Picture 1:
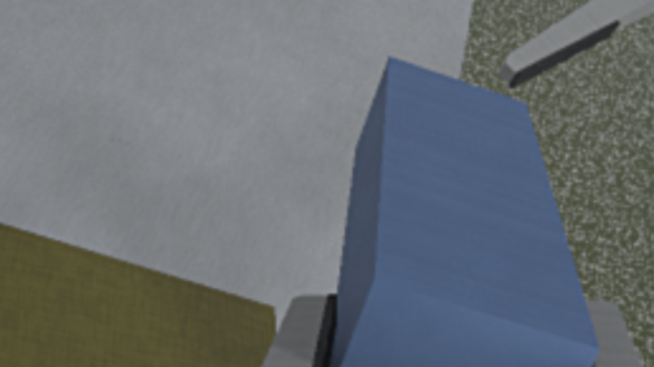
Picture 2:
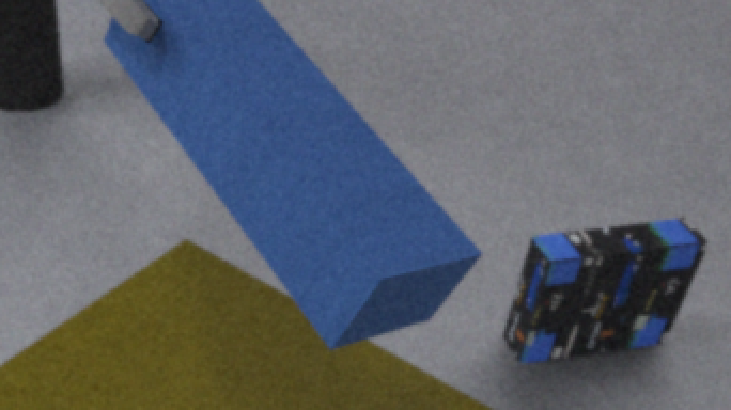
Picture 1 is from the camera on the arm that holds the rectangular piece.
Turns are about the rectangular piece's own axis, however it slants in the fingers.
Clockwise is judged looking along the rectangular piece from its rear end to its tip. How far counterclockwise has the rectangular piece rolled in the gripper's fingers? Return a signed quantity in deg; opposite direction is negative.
-19
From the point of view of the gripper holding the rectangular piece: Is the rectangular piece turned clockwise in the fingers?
yes
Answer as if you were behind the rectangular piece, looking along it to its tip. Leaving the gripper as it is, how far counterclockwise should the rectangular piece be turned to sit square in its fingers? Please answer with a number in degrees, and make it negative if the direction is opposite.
+19
